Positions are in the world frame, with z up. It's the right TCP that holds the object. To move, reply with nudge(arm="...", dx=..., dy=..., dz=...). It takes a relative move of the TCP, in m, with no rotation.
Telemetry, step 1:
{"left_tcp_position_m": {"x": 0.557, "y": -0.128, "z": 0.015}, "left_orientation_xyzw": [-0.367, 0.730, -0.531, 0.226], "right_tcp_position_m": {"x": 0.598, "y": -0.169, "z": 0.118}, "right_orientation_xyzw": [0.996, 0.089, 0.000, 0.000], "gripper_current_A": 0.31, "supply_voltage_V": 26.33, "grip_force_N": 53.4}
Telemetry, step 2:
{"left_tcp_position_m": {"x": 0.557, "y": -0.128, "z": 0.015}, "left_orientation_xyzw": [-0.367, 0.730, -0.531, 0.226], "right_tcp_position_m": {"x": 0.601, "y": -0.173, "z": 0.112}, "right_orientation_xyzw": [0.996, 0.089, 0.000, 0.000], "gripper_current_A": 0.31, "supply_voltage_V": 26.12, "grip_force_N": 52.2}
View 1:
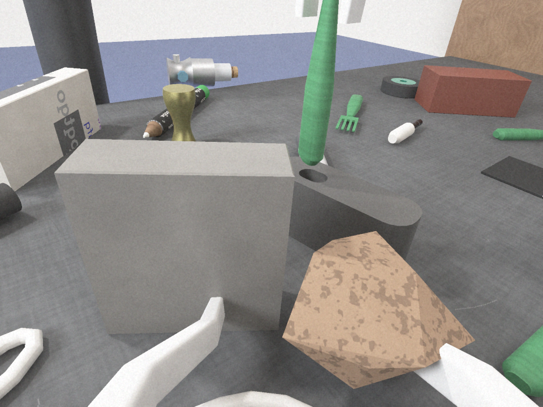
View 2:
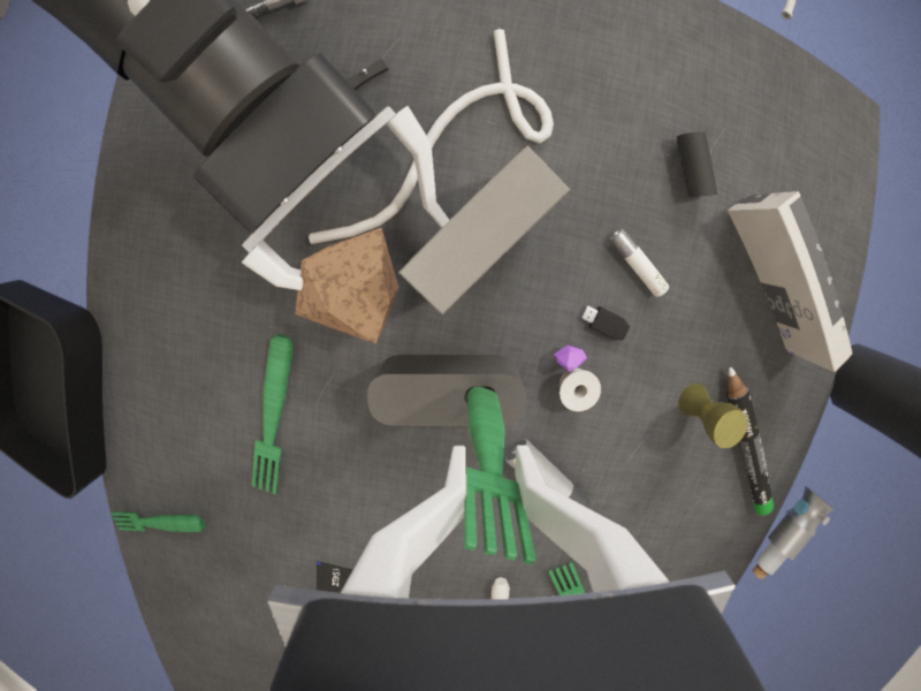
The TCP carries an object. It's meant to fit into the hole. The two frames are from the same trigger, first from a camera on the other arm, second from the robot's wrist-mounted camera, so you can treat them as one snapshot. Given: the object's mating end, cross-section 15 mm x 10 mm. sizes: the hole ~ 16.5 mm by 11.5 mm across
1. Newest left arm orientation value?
[-0.367, 0.730, -0.531, 0.226]
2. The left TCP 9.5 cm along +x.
nudge(arm="left", dx=0.095, dy=0.000, dz=0.000)
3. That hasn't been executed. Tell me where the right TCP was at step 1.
{"x": 0.598, "y": -0.169, "z": 0.118}
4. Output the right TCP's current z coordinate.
0.112 m
